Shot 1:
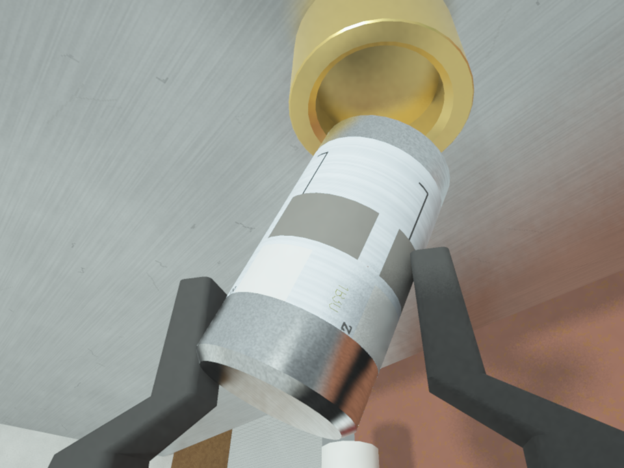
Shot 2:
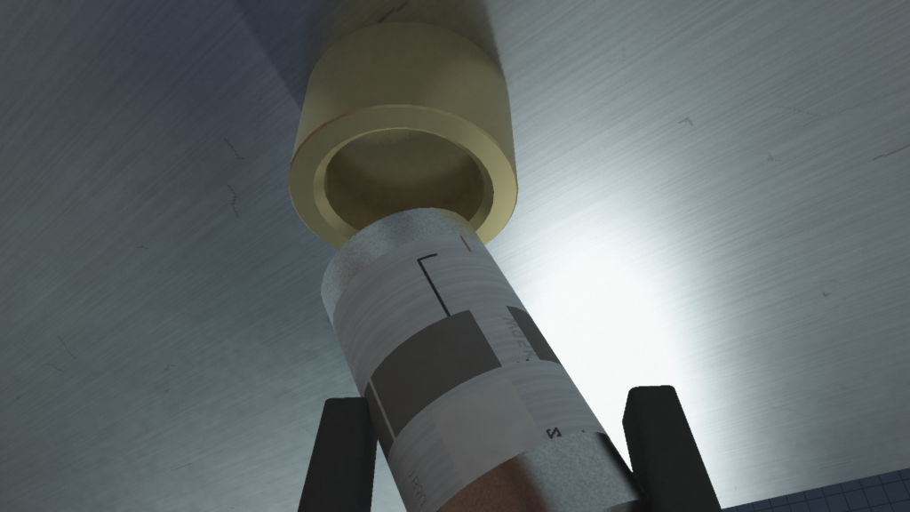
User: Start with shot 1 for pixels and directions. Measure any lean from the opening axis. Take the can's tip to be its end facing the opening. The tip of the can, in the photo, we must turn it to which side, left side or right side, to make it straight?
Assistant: left
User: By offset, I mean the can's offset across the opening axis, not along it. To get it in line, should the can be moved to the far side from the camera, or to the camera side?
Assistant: To the camera side, 1.7 mm.
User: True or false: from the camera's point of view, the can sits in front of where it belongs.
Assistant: False
